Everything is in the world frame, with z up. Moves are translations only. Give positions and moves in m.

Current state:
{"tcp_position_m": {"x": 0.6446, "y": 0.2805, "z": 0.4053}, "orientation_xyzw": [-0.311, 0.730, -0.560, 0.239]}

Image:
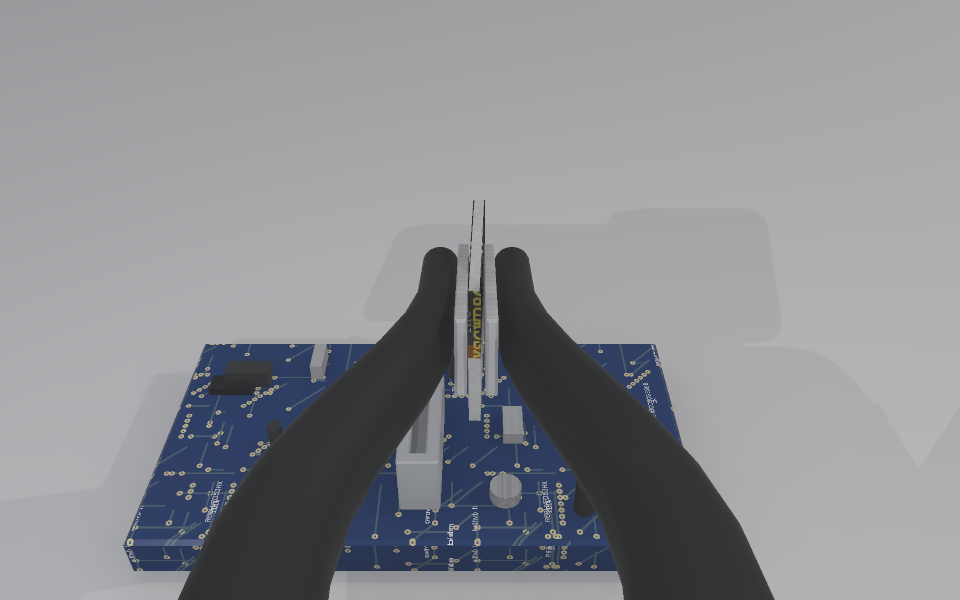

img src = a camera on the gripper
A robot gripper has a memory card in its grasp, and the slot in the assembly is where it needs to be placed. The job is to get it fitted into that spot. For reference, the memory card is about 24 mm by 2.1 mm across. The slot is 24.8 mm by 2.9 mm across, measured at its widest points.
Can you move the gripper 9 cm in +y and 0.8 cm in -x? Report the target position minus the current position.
{"x": -0.0080, "y": 0.0900, "z": 0.0000}
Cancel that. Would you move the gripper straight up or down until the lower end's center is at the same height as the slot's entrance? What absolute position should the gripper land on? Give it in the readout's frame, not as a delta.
{"x": 0.6446, "y": 0.2805, "z": 0.3939}
